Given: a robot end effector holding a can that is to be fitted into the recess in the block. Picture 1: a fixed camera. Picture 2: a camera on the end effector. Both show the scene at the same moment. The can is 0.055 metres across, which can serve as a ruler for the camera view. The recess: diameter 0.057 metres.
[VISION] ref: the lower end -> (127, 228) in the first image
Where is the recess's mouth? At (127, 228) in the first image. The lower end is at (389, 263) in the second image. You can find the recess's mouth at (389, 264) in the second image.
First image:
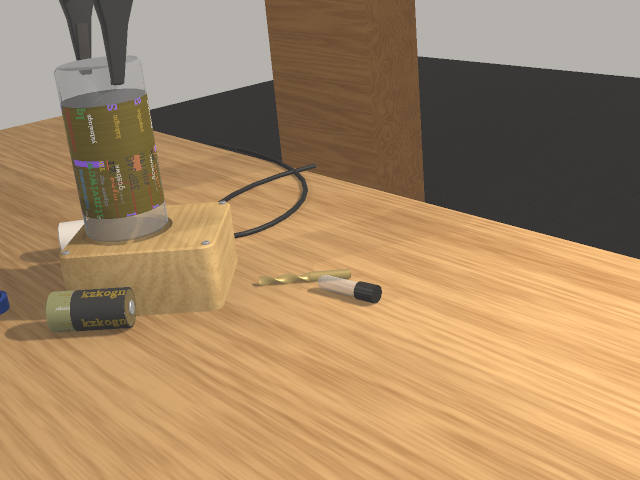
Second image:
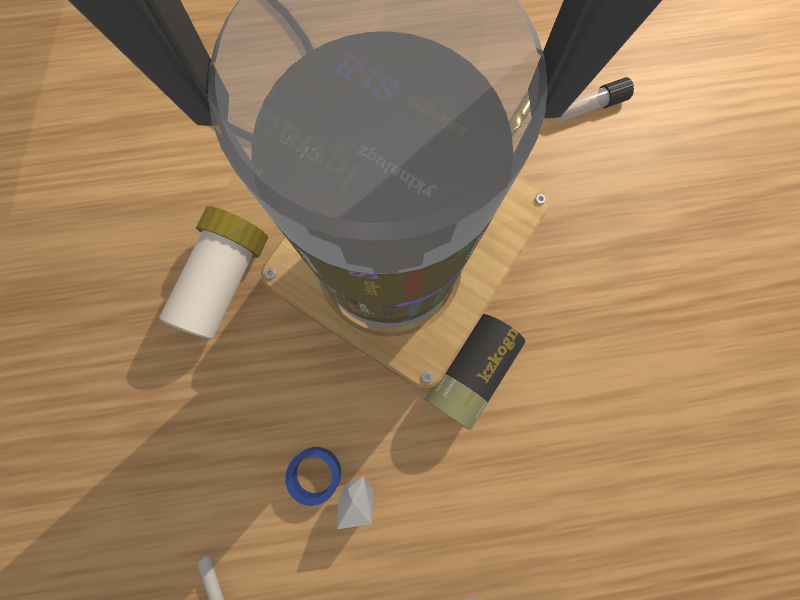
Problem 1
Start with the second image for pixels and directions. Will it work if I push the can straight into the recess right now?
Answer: Yes. It's lined up and straight, so slide it straight in.
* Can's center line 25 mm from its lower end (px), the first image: (121, 193)
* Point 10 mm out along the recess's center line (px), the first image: (125, 215)
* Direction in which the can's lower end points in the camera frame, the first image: [0.09, 0.93, 0.36]
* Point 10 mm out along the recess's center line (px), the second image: (389, 257)
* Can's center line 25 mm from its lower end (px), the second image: (388, 245)
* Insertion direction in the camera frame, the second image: [-0.01, 0.15, 0.99]
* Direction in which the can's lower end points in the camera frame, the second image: [0.00, 0.15, 0.99]
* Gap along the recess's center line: 0.3 mm
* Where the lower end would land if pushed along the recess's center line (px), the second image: (389, 264)
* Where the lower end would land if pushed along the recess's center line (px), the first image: (127, 228)
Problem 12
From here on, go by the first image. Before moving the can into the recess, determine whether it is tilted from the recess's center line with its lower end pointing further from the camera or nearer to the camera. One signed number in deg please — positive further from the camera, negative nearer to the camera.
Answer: 0
